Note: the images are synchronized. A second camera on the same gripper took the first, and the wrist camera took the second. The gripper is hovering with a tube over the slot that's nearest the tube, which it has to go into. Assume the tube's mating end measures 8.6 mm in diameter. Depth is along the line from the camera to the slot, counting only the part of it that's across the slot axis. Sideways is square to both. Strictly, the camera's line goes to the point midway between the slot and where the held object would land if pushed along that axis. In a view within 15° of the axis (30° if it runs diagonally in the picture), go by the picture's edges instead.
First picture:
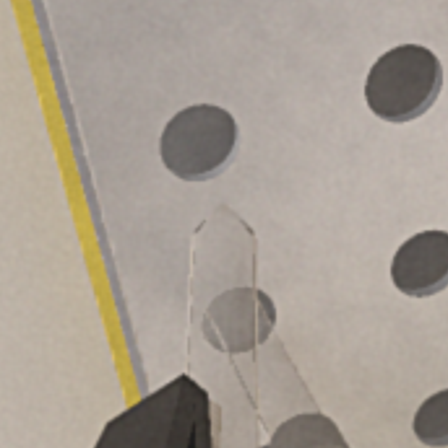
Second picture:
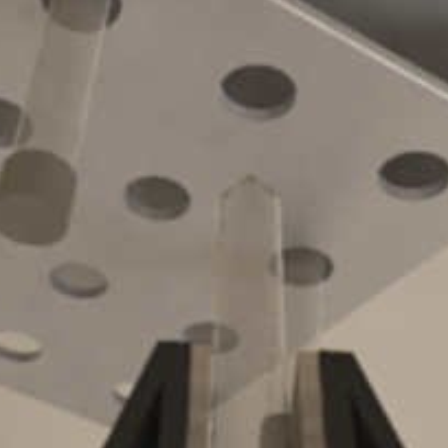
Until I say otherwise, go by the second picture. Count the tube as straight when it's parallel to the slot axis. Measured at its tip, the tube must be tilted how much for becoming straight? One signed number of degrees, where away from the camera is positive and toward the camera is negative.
-17°

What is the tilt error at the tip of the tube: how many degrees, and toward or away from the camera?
17° away from the camera

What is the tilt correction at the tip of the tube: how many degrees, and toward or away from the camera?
17° toward the camera

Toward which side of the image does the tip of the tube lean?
Left

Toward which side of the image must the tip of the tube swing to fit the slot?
Right

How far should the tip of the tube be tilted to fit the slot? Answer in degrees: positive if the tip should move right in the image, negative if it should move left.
+3°

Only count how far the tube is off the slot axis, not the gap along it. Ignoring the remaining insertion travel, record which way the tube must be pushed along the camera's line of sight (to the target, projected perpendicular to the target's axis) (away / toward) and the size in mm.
Away, 2 mm

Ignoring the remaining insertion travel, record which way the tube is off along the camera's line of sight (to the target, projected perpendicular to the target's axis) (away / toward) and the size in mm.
Toward, 2 mm
